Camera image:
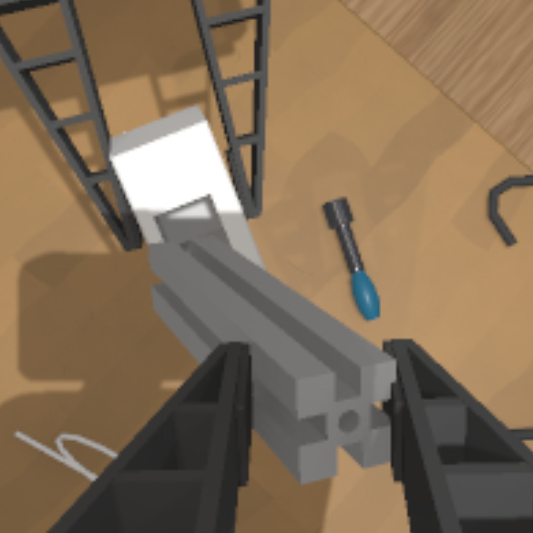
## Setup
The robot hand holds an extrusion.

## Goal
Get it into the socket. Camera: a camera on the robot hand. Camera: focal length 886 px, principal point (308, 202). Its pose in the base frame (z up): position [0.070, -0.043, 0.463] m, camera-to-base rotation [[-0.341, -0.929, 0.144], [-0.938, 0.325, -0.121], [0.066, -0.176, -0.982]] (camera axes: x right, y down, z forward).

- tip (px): (183, 271)
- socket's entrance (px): (193, 232)
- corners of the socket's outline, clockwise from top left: (153, 216), (210, 193), (232, 247), (176, 270)
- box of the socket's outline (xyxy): [153, 193, 232, 270]
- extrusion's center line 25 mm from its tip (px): (215, 301)
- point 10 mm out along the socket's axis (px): (196, 243)
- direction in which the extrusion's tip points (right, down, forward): [-0.39, -0.16, 0.91]
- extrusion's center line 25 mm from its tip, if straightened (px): (192, 311)
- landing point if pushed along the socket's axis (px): (176, 239)
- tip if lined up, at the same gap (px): (202, 263)
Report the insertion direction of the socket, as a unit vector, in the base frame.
[0.43, 0.00, -0.90]
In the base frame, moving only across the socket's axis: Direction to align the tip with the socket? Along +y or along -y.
-y
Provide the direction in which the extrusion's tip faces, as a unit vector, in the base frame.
[0.41, 0.20, -0.89]
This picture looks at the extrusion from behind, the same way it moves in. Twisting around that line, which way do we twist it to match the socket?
Counterclockwise.
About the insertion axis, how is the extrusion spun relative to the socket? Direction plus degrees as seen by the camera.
CW 19°
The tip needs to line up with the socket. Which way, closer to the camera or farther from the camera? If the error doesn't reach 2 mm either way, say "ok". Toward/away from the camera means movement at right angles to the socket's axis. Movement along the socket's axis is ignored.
ok
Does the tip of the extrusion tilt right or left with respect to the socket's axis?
left
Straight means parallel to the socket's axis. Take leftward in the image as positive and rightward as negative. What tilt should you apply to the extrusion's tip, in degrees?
-12°
